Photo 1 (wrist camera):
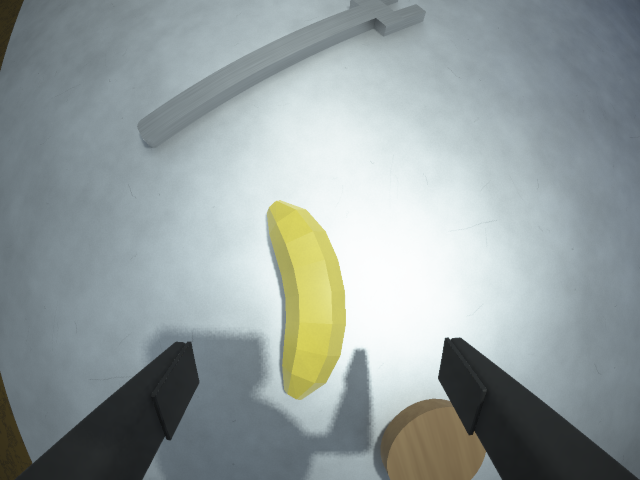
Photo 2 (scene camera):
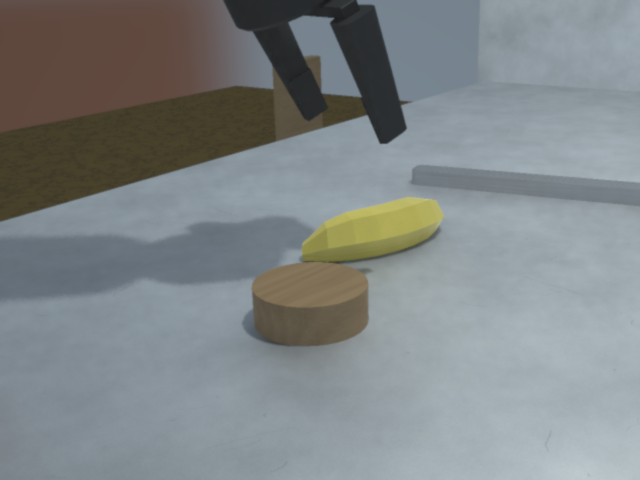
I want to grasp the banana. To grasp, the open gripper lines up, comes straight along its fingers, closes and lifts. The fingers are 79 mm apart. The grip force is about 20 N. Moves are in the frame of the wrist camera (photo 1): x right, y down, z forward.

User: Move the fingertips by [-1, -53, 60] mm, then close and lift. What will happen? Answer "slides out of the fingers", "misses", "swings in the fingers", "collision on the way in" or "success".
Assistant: misses

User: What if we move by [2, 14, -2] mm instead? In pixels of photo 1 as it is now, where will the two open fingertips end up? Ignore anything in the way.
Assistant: [204, 402] and [445, 397]

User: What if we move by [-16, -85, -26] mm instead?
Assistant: [115, 73] and [413, 53]

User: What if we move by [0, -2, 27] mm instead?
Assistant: [219, 335] and [418, 332]
